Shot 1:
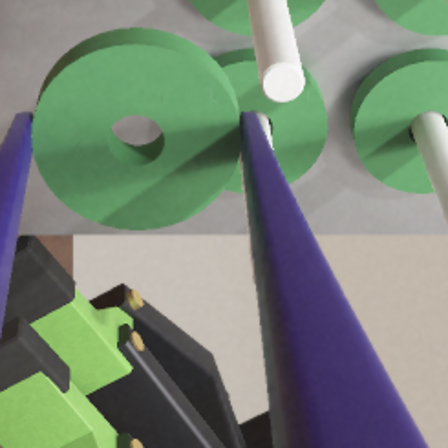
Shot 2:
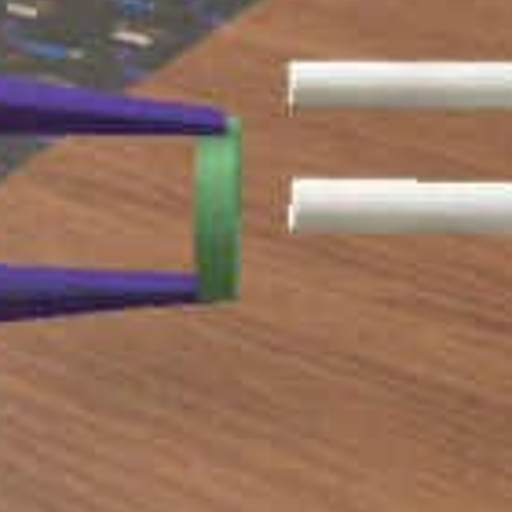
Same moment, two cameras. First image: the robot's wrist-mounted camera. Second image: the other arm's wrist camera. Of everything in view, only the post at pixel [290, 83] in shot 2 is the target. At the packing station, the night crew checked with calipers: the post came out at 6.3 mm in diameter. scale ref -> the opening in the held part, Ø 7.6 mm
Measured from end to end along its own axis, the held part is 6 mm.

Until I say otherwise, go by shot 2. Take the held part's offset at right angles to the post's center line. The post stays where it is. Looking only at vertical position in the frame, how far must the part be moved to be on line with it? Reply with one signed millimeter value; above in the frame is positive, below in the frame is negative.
+19 mm
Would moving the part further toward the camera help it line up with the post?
Yes
